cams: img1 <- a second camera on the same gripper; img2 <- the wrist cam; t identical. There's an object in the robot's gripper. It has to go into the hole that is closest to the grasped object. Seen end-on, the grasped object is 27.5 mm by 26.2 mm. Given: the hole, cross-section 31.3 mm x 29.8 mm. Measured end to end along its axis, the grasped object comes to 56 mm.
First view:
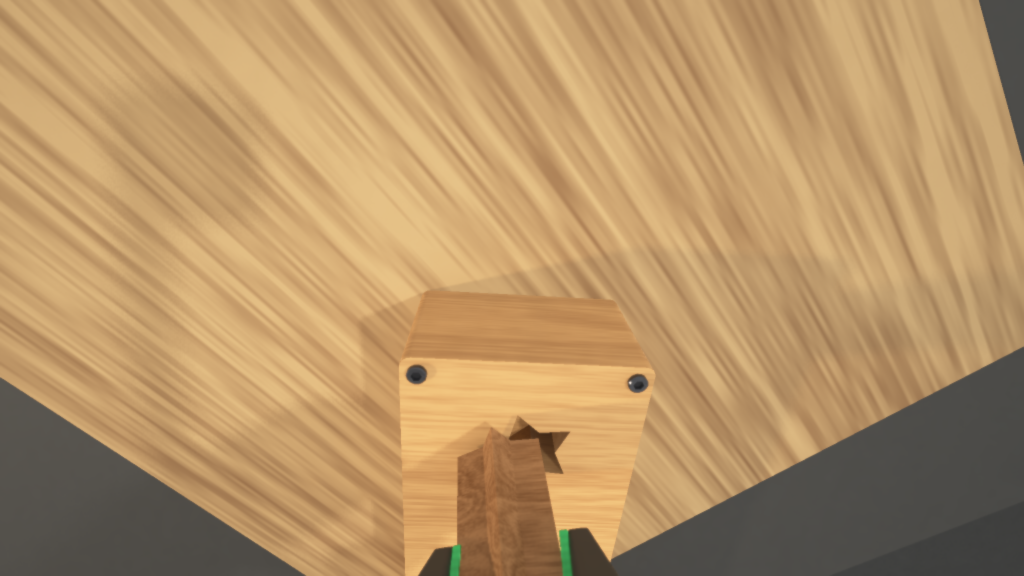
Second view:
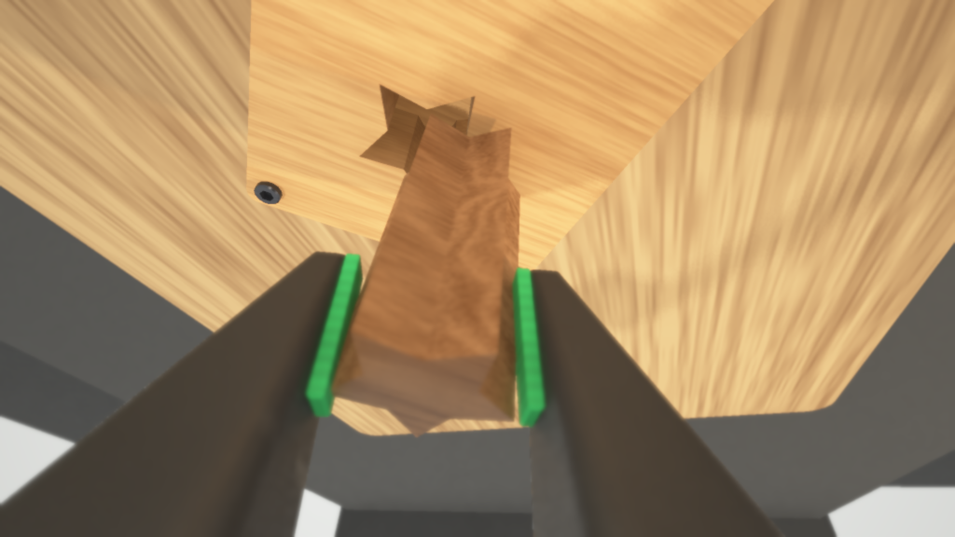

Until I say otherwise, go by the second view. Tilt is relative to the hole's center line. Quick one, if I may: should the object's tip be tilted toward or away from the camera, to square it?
Toward

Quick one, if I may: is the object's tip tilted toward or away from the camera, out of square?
Away

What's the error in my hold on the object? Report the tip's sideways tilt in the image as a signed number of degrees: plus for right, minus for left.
2.8°

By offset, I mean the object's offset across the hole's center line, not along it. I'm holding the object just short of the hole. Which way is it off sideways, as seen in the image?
Right.

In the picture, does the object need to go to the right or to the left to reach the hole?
It needs to go to the left.

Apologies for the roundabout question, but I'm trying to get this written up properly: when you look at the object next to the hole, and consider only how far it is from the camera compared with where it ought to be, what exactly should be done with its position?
Move it closer to the camera

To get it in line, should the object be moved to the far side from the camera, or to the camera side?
To the camera side, 2.2 mm.
